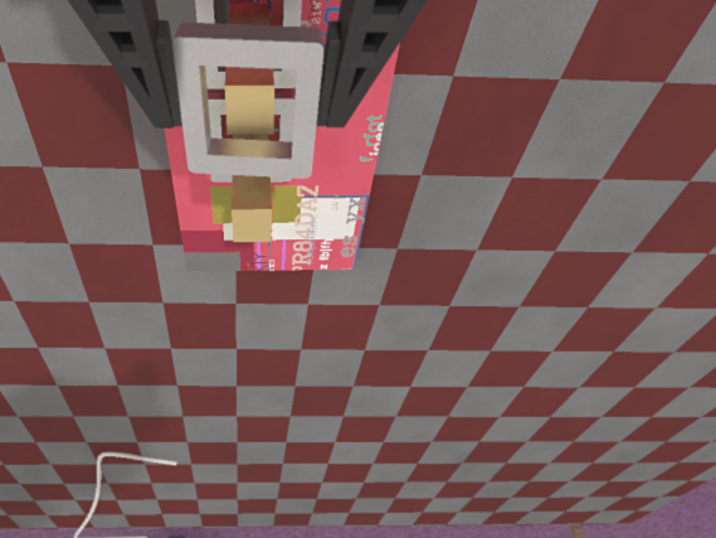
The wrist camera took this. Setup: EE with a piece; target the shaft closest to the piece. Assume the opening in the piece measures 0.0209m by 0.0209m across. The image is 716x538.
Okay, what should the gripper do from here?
Tilt the piece's tail end 5 deg right and 3 deg toward the camera, pivoting on its leading end. Shift the piece 4.6 mm away from the camera. Then slide it straight on.
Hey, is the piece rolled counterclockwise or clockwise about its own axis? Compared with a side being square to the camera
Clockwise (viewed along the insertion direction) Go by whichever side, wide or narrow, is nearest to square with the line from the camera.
Counterclockwise
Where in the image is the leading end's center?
(251,98)
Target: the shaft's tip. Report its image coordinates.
(250,110)
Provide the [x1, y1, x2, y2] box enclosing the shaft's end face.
[224, 85, 274, 134]
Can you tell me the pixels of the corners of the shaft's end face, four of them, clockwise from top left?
(224,85), (274,85), (273,134), (227,134)
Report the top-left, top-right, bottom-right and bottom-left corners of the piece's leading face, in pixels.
(177,21), (324,27), (311,161), (193,155)
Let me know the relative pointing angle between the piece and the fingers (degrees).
71
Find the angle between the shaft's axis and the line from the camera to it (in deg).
26
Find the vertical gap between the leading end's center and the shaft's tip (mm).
3.6
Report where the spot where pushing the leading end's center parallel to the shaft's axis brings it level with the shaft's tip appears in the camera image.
(251,91)
